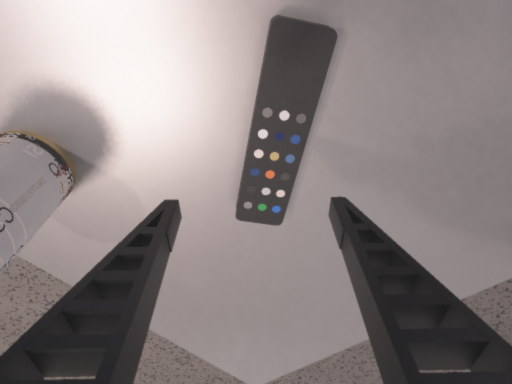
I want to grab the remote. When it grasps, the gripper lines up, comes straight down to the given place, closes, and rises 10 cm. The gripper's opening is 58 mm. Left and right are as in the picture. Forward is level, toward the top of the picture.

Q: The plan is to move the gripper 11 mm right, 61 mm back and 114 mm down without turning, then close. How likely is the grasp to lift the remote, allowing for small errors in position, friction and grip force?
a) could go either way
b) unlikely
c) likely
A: a

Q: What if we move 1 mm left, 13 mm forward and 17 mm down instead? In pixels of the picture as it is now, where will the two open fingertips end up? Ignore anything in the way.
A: (180, 158) and (321, 156)

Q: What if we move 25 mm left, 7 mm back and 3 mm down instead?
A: (122, 217) and (264, 214)

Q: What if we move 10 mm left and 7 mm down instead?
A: (160, 197) and (302, 195)

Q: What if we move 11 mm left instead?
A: (150, 209) and (299, 207)

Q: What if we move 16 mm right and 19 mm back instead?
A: (223, 244) and (360, 242)

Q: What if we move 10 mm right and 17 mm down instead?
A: (211, 185) and (345, 183)

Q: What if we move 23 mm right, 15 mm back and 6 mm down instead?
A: (240, 229) and (374, 226)

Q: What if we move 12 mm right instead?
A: (210, 208) and (359, 206)
